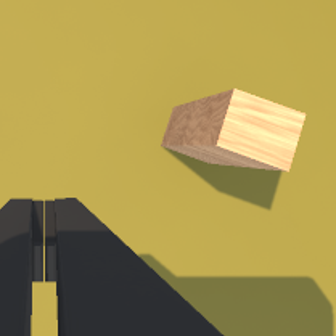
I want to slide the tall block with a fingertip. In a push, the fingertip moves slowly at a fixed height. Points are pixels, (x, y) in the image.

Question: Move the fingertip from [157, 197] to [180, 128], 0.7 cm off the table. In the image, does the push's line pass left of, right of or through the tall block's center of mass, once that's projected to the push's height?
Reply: Left of it

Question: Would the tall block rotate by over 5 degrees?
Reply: Yes.
